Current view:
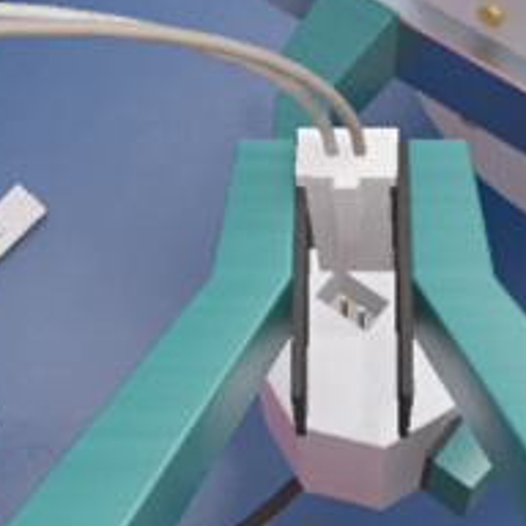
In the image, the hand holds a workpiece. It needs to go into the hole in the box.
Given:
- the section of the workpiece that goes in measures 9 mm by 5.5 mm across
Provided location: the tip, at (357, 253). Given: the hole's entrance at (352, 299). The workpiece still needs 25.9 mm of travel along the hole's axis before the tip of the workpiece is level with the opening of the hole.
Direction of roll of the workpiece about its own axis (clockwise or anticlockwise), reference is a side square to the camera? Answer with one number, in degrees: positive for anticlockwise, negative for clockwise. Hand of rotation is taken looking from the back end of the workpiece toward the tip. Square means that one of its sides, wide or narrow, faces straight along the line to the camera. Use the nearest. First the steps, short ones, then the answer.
Across its tip, its midline runs from (320, 253) to (394, 253)
Square to the camera, that would run from (320, 257) to (394, 249)
So it's rolled about 8° clockwise
Answer: -8

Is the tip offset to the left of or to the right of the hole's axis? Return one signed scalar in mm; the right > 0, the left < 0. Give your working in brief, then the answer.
Tip at (357, 253), hole at (352, 299)
Gap along the axis ≈ 25.9 mm
Pushed straight in, it lands at (358, 335)
Its miss has a component of 5.4 px to the right
Scale that way ≈ 7.03 px/mm
Offset = 5.4 / 7.03 = 0.8 mm
Answer: 0.8

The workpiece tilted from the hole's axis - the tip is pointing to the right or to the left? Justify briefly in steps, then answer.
Tip at (357, 253)
20 mm back along its center line: (348, 165)
If it were straight, that would be at (356, 170)
The difference has a component of 8.2 px to the left
At about 9.3 px/mm, that's 8.2 / 9.3 = 0.9 mm
Its back end leans asin(0.9 / 20) = 3° that way, so its tip points to the right
Answer: Right

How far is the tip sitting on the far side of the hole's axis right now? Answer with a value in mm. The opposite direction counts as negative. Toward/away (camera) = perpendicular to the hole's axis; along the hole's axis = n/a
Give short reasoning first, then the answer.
Tip at (357, 253), hole at (352, 299)
Gap along the axis ≈ 25.9 mm
Pushed straight in, it lands at (358, 335)
Its miss has a component of 36.1 px nearer to the camera
Scale that way ≈ 6.52 px/mm
Offset = 36.1 / 6.52 = 5.5 mm
Answer: -5.5

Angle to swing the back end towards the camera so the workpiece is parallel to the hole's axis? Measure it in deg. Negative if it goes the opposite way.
2

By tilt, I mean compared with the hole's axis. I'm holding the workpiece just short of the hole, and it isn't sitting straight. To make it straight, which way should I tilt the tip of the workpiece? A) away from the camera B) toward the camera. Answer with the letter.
A

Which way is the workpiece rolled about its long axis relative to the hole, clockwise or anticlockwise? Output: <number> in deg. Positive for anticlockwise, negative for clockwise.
34

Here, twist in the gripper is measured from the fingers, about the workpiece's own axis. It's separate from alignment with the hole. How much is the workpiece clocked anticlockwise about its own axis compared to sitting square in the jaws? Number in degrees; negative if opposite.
-2

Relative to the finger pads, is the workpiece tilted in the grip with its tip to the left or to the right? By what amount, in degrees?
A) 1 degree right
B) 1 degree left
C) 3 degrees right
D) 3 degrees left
C
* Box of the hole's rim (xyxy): [314, 266, 390, 332]
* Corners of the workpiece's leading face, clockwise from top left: (321, 233), (394, 234), (393, 274), (319, 273)
